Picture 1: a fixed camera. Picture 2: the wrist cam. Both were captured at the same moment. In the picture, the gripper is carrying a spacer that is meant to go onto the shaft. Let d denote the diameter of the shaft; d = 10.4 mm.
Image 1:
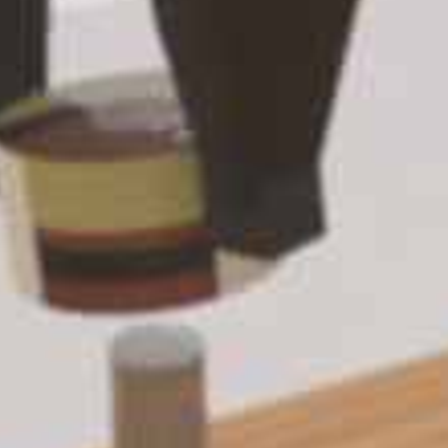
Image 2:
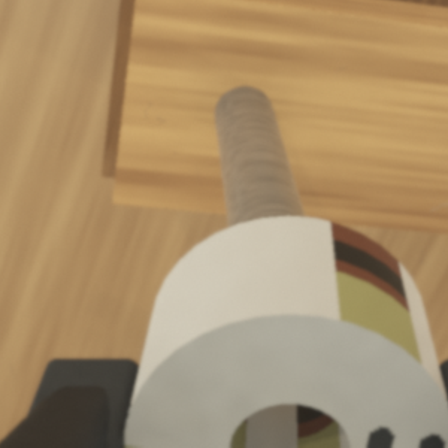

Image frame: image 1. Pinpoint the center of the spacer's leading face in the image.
(152, 261)
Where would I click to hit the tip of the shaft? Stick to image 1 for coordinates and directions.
(156, 345)
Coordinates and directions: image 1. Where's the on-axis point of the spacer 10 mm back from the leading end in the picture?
(140, 172)
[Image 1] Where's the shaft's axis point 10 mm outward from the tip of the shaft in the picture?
(153, 261)
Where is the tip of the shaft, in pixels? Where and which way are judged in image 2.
(279, 282)
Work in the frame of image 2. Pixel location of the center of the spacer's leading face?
(288, 335)
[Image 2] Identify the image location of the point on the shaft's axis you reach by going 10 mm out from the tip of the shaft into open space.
(290, 335)
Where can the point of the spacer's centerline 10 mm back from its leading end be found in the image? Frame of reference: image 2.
(289, 400)
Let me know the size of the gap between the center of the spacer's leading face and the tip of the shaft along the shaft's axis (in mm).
10.0
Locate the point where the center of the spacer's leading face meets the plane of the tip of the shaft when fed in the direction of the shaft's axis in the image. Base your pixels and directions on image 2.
(277, 282)
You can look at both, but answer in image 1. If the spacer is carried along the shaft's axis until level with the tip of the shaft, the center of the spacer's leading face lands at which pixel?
(155, 344)
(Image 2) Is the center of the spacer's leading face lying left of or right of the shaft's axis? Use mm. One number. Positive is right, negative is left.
-0.2
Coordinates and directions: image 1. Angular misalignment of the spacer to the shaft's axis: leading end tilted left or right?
Right
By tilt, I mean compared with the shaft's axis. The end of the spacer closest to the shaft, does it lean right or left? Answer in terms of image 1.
It leans right.
